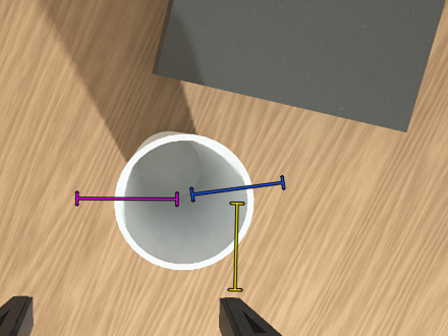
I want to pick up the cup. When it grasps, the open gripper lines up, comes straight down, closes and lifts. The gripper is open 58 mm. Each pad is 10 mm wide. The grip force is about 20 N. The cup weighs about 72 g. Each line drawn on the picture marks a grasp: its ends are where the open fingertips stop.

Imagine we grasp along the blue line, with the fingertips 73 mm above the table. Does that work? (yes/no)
yes
